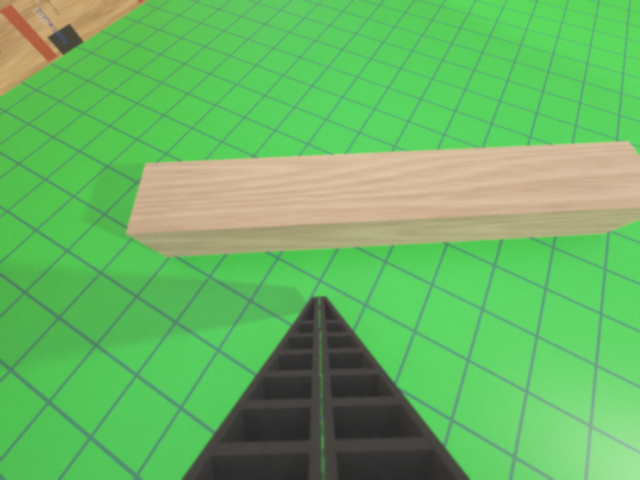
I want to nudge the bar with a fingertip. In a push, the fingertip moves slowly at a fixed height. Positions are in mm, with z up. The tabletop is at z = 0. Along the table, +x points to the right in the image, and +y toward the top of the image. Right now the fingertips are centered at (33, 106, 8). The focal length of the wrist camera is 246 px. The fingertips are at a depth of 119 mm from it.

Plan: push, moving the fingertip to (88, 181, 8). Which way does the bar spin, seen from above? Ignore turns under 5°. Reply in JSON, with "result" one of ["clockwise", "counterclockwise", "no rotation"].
{"result": "no rotation"}

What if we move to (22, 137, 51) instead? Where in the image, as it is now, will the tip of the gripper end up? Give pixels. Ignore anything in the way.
(290, 202)

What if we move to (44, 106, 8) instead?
(342, 306)

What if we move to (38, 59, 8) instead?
(332, 426)

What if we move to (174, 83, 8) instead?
(637, 359)
